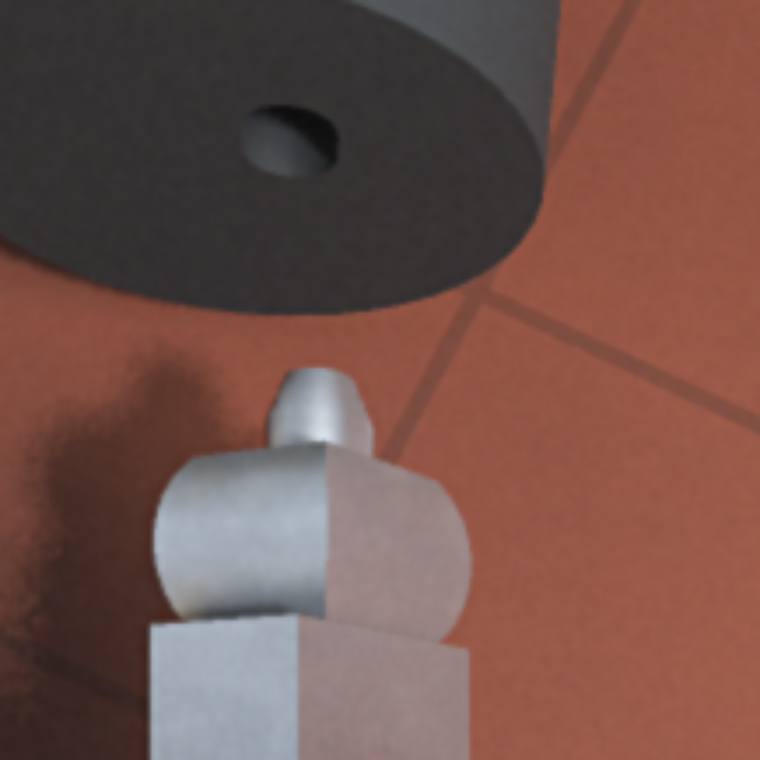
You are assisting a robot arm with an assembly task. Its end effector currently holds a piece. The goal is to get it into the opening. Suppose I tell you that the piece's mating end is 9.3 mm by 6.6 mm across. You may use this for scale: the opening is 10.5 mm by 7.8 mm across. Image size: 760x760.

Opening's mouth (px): (290, 142)
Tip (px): (319, 377)
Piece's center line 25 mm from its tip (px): (319, 710)
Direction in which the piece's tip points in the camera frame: [0.00, -1.00, 0.04]
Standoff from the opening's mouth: 21.5 mm
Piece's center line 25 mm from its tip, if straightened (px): (281, 699)
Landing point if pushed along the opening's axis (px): (349, 119)
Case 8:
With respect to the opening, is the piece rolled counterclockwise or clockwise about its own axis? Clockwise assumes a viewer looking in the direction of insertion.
Counterclockwise
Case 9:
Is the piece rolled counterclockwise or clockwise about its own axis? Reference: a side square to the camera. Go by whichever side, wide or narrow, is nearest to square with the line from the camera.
Counterclockwise
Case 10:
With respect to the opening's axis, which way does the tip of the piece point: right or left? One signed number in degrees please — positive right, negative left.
-7
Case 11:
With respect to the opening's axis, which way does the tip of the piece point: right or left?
Left
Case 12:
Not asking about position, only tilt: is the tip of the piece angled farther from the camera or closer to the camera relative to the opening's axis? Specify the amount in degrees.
Closer, 10°
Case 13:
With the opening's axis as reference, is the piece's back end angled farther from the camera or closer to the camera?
Farther
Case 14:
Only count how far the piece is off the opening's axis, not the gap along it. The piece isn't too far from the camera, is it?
No, it isn't.
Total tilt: 12°
